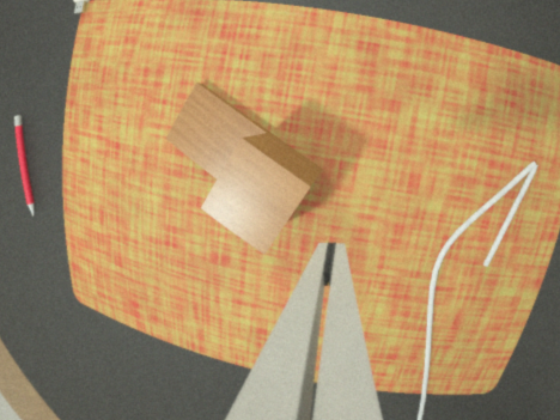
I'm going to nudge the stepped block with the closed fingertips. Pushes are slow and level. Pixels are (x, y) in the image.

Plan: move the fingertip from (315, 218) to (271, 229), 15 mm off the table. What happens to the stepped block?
It slides, and turns clockwise by about 15° (seen from above).
